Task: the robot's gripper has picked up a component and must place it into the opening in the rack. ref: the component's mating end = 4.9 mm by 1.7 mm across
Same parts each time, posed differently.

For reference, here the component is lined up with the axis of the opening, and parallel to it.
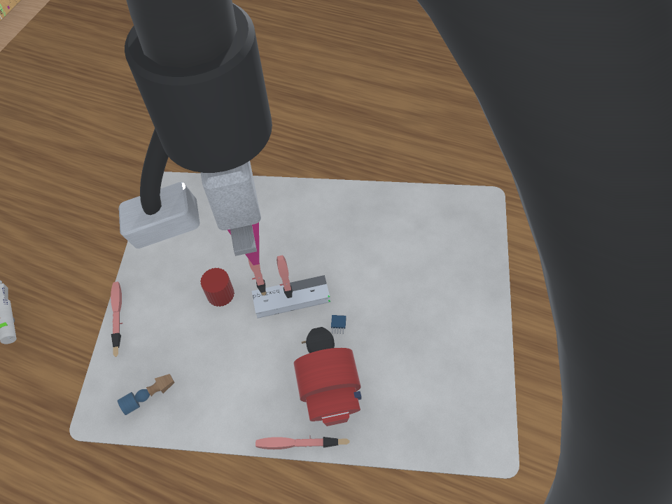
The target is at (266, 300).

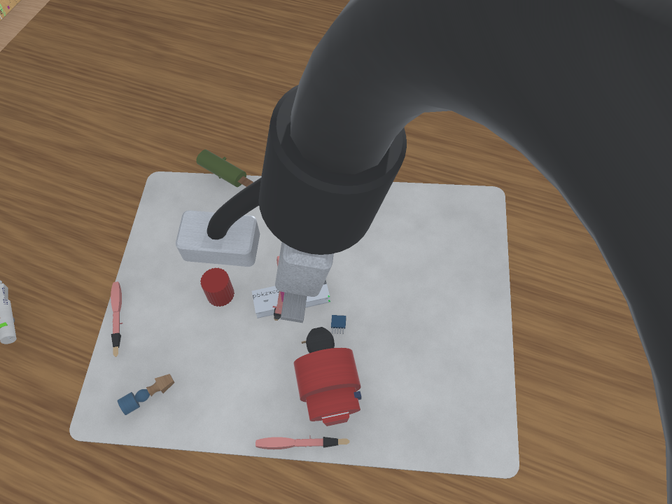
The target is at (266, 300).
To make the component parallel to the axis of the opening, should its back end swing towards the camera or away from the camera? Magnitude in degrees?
11 degrees away
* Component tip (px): (275, 320)
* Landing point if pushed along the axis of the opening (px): (276, 323)

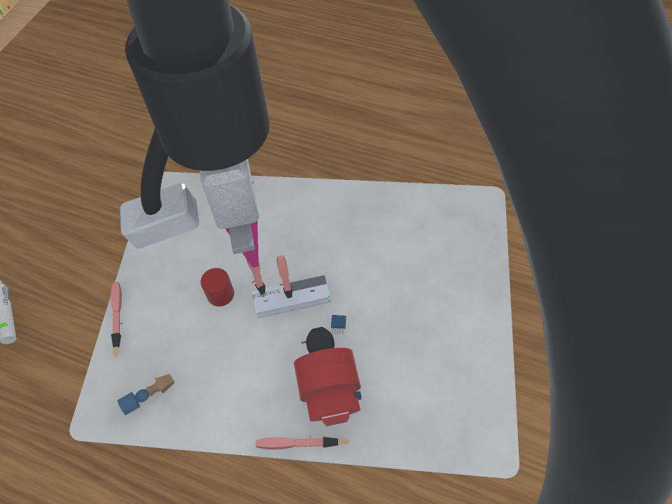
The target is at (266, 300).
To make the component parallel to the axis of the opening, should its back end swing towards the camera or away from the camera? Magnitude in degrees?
0 degrees
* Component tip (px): (263, 296)
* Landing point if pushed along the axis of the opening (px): (264, 299)

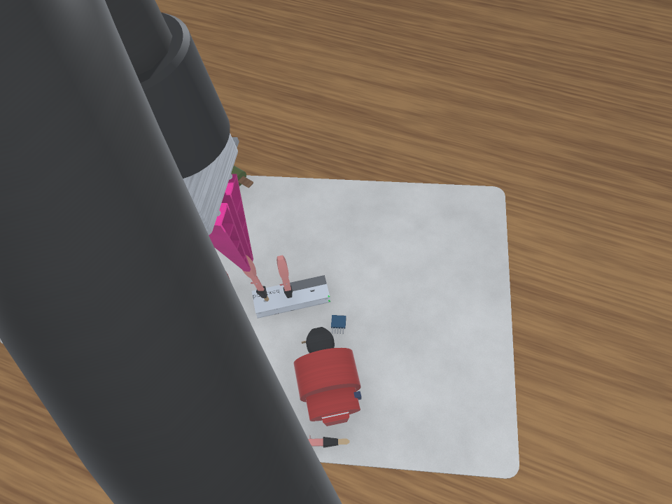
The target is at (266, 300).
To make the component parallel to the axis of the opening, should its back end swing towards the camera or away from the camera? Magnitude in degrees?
4 degrees towards
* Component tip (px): (267, 300)
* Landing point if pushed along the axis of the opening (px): (267, 301)

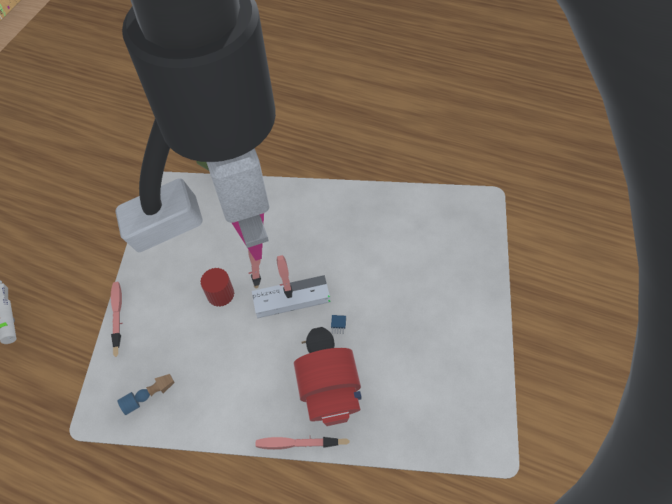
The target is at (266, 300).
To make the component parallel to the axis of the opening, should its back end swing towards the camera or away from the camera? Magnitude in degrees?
5 degrees away
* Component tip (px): (256, 288)
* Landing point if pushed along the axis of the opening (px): (261, 301)
